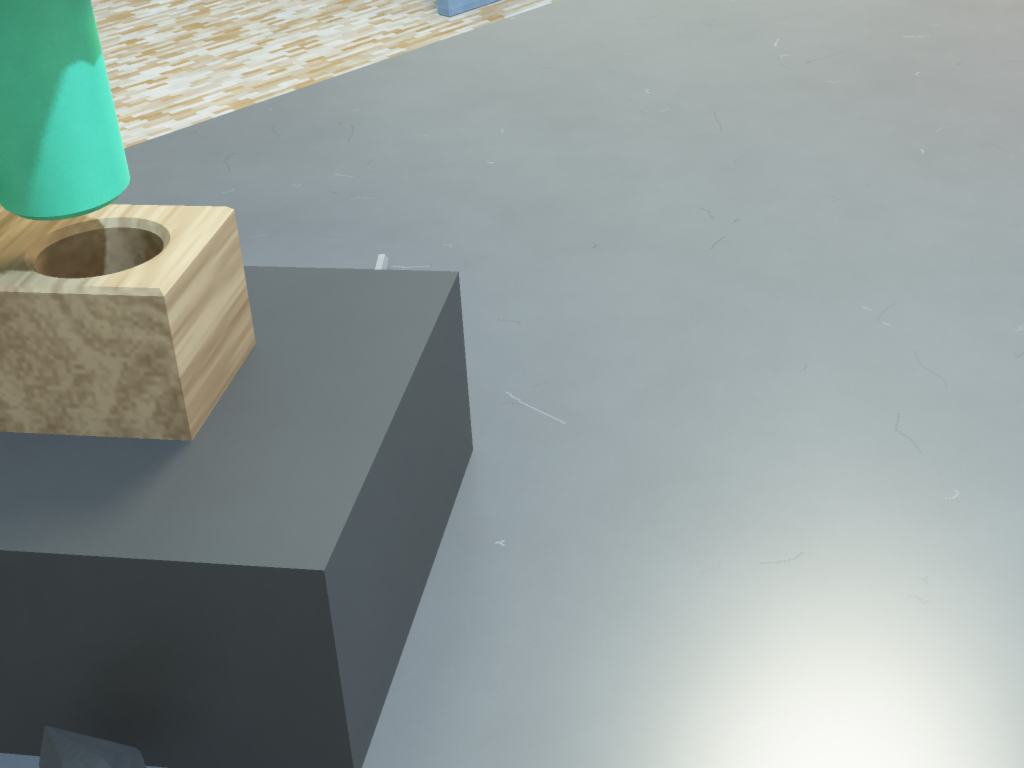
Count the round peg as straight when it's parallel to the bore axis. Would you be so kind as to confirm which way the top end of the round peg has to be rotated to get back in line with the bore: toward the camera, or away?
Away
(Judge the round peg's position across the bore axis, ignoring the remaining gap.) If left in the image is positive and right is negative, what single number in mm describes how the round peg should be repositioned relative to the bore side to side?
-4.6 mm
